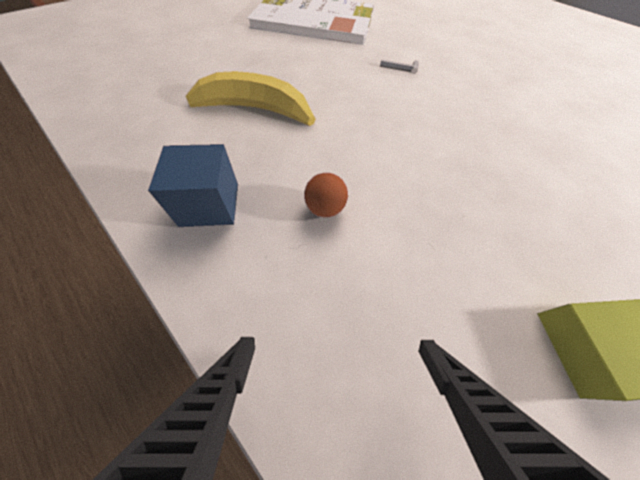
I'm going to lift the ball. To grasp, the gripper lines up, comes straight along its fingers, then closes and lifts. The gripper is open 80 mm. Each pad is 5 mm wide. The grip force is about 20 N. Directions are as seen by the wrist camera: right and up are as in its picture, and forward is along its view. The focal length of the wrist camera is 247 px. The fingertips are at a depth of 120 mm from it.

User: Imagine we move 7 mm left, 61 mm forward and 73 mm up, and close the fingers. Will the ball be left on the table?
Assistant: Yes

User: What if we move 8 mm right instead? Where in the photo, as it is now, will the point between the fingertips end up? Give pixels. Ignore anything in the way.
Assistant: (355, 344)

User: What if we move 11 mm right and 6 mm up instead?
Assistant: (360, 332)

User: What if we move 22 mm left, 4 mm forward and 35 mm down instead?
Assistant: (293, 409)

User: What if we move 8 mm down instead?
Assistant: (337, 359)

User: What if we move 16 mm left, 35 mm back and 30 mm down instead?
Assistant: (297, 473)

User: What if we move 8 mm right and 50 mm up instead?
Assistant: (353, 241)
